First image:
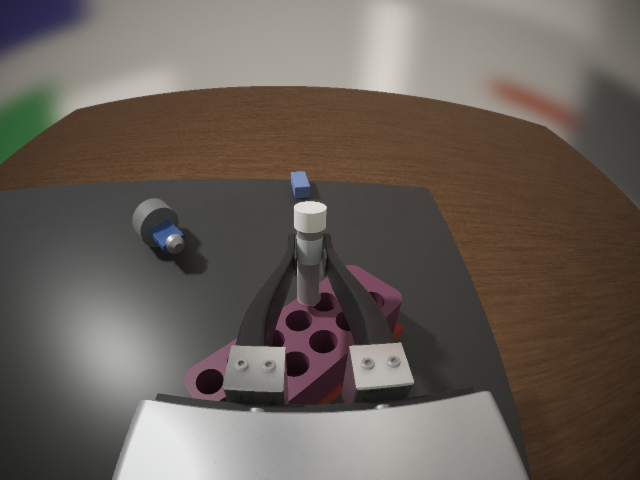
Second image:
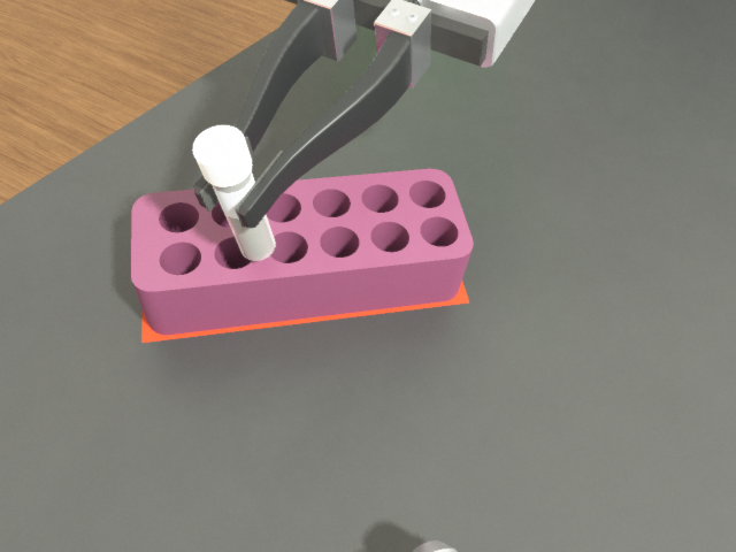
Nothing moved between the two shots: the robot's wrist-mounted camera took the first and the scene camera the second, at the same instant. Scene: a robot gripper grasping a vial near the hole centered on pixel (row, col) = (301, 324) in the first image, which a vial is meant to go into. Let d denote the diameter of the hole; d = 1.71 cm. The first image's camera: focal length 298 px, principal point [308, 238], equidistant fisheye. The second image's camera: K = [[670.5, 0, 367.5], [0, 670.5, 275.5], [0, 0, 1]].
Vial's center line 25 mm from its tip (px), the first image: [309, 267]
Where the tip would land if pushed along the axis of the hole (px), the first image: [309, 306]
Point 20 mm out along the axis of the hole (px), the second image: [230, 222]
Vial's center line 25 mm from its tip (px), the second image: [244, 212]
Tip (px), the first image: [308, 300]
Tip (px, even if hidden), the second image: [258, 247]
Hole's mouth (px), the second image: [234, 252]

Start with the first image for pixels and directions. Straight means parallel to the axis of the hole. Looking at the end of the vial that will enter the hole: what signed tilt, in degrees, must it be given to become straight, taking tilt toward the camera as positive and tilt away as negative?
-9°

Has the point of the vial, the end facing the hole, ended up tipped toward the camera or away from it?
Toward the camera

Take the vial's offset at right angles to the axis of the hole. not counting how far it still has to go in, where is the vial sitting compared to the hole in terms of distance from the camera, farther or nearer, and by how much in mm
nearer, 4 mm

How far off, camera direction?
4 mm too close to the camera.
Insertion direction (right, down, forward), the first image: [0.06, 0.80, 0.59]
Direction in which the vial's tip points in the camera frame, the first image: [-0.01, 0.88, 0.47]
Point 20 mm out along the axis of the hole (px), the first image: [323, 280]
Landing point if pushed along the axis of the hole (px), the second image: [259, 257]
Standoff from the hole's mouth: 7 mm

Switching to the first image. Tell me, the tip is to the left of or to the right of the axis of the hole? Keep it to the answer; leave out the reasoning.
Left

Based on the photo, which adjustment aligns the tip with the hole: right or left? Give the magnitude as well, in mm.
10 mm right

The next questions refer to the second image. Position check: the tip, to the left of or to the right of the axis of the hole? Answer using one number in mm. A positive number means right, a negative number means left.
10

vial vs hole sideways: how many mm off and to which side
10 mm, right

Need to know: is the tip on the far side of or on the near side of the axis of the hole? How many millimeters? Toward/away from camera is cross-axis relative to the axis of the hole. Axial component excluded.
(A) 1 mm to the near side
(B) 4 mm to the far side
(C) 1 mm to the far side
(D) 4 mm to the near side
D

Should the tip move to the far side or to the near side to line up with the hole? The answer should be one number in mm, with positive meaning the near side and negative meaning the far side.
-4
